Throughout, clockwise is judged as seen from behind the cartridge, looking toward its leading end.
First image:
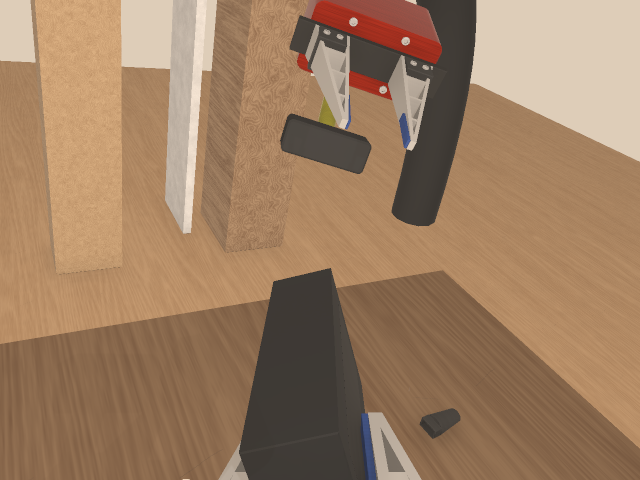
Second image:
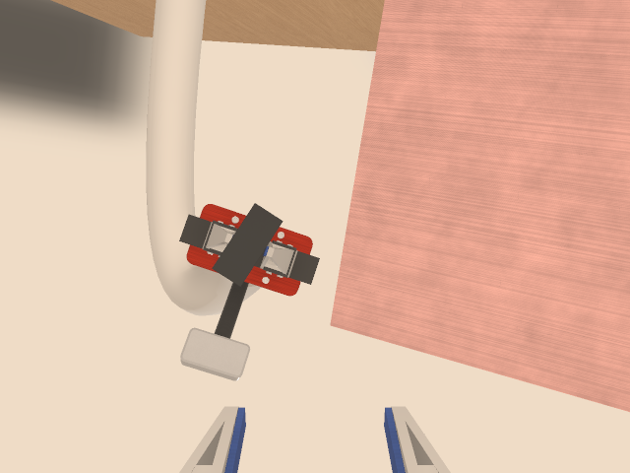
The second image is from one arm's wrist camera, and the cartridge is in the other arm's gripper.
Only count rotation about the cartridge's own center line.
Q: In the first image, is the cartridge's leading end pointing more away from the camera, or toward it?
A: away
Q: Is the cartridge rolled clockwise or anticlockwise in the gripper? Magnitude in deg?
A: 14° anticlockwise
